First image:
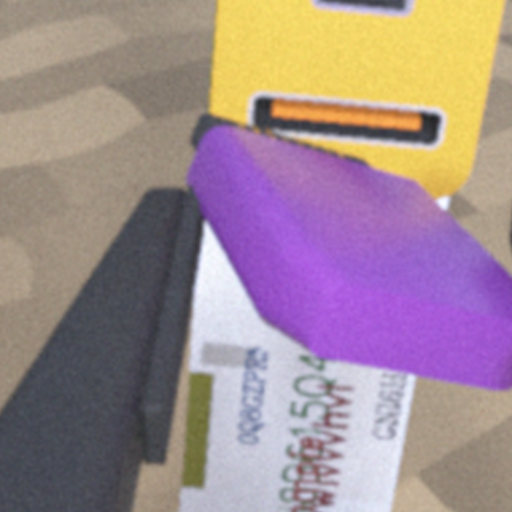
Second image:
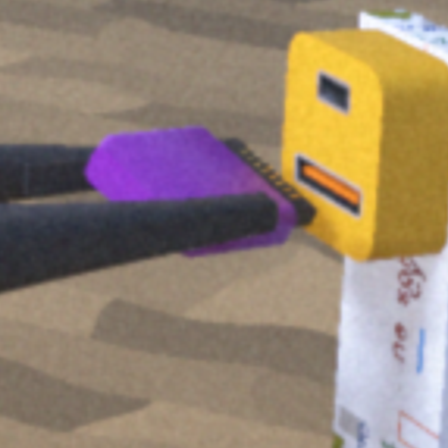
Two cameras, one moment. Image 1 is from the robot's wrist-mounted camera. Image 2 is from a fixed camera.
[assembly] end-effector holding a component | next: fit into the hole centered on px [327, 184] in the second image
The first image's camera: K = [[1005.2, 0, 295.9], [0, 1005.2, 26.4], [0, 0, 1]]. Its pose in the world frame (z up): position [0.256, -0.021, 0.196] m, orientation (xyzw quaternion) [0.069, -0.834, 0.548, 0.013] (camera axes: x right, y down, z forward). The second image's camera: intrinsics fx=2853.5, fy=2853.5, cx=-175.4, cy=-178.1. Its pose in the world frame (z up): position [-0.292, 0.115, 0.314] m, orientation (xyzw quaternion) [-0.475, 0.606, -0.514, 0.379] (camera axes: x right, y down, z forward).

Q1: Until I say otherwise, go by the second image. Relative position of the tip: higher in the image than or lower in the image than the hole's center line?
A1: Higher

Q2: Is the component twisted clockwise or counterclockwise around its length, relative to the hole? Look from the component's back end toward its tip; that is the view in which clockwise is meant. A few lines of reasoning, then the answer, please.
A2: Across its tip, its midline runs from [268, 190] to [277, 171]
Matched to the hole, that would run from [271, 192] to [274, 170]
So it's rolled about 20° clockwise
Answer: Clockwise

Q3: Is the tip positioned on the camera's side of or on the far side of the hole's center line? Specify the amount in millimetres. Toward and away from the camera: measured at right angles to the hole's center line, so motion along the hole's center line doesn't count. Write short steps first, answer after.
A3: The second image: tip at [272, 181], hole at [327, 184]
The first image: tip at [280, 151], hole at [346, 120]
Let g be the gap along the axis, d the offset away from the second image's camera, and s the offset downward in the second image
s ≈ -1.9 mm
In the second image it looks 11.8 mm out along the axis: 0.87 g + 0.49 d = 11.8
In the first image it looks -9.6 mm across the axis (right is positive): -0.98 d + 0.18 s = -9.6
Solving: g = 8.2 mm, d = 9.4 mm
Answer: Far side, 9.4 mm

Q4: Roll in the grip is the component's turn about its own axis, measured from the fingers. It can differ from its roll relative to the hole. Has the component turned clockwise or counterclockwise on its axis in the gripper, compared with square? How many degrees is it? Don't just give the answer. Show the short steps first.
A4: Across its tip, its midline runs from [268, 190] to [277, 171]
Square in the fingers, that would run from [271, 192] to [273, 169]
So it's rolled about 24° clockwise
Answer: Clockwise, 24°

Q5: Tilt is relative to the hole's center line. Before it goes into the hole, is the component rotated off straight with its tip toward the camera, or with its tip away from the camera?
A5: It's rotated with its tip away from the camera.

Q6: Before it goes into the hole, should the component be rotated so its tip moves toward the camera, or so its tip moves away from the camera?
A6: It should be rotated so its tip moves toward the camera.
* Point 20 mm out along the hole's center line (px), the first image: [351, 194]
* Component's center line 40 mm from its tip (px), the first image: [405, 308]
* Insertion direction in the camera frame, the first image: [0.02, -0.40, 0.92]
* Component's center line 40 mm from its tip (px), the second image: [150, 195]
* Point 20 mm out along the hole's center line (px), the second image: [246, 192]
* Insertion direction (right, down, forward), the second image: [0.94, -0.04, 0.34]
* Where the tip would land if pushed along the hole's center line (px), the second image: [305, 178]
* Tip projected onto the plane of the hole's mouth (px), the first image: [282, 123]

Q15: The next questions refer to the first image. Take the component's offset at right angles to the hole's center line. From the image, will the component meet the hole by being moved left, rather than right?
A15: No

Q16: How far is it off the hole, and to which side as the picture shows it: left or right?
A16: 9.6 mm to the left

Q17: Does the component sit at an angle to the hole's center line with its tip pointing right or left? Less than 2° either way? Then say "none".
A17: Left

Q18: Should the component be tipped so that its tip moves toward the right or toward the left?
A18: Its tip should move toward the right.
